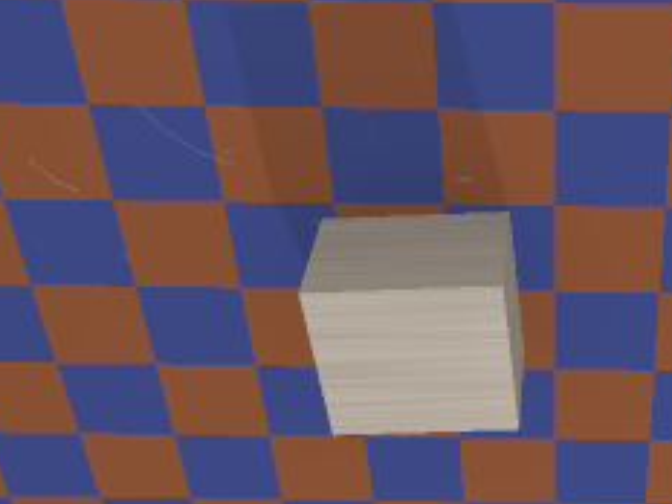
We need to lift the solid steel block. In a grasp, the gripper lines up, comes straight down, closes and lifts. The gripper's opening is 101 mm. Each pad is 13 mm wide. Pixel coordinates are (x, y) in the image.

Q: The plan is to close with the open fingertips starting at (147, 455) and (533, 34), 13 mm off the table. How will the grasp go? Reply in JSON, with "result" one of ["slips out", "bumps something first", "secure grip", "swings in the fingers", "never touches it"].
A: {"result": "slips out"}
